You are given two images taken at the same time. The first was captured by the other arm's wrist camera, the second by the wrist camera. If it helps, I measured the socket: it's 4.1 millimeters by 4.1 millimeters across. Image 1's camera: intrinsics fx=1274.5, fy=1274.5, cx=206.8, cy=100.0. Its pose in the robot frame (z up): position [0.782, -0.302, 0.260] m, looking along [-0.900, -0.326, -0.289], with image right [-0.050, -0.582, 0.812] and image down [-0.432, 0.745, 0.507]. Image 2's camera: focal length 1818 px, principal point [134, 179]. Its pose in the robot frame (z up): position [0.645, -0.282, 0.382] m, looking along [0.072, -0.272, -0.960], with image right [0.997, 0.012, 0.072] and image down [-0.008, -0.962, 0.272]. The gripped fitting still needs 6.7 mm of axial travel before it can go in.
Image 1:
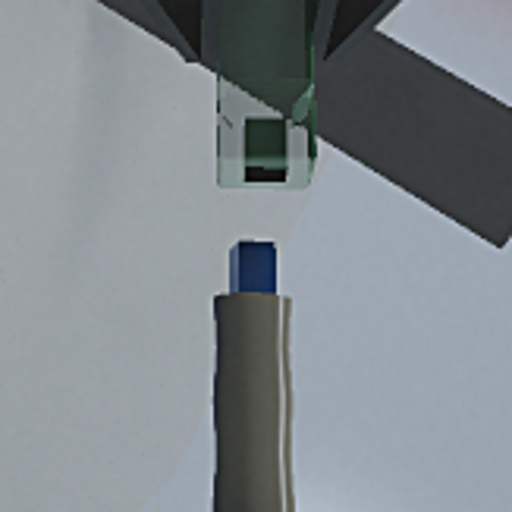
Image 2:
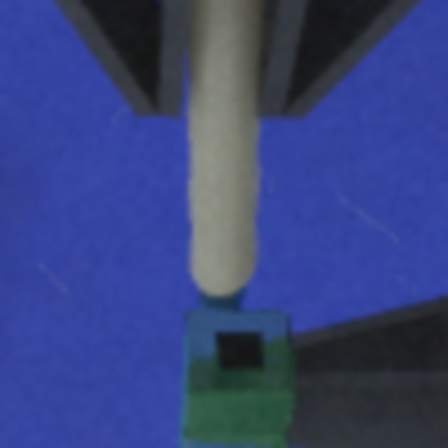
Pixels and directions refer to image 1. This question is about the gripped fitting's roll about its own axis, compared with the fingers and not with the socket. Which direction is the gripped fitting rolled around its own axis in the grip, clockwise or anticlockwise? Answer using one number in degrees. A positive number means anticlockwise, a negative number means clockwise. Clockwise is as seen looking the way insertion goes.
-13

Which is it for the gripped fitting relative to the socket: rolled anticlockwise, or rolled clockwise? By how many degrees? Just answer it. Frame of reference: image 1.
13° clockwise

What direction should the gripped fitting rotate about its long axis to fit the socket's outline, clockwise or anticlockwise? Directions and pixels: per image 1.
Anticlockwise

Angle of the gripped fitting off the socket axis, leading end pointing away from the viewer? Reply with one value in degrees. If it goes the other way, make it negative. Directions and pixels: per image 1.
-3

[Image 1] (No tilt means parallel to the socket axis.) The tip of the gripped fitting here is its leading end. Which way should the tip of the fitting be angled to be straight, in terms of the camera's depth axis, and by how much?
Away from the camera, 3°

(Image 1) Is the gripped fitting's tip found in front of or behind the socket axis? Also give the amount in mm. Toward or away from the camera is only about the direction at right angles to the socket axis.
1.6 mm behind

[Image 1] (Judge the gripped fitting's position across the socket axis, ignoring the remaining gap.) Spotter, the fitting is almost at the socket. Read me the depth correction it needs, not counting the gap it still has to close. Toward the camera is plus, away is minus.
+1.6 mm
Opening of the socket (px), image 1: [265, 174]
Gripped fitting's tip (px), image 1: [252, 245]
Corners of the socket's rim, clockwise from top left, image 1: [245, 167], [288, 167], [285, 181], [243, 181]
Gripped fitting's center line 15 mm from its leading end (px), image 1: [253, 402]
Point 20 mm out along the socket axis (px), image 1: [269, 379]
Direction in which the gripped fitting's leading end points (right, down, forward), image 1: [0.01, -0.94, 0.35]
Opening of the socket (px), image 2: [239, 350]
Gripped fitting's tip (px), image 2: [223, 294]
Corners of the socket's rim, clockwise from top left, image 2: [215, 330], [262, 331], [263, 370], [216, 370]
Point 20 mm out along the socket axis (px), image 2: [254, 211]
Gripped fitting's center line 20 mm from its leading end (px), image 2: [224, 144]
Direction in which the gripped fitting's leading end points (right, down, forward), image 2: [0.04, 0.63, 0.78]
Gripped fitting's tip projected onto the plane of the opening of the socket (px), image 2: [220, 337]
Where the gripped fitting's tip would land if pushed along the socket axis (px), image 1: [251, 180]
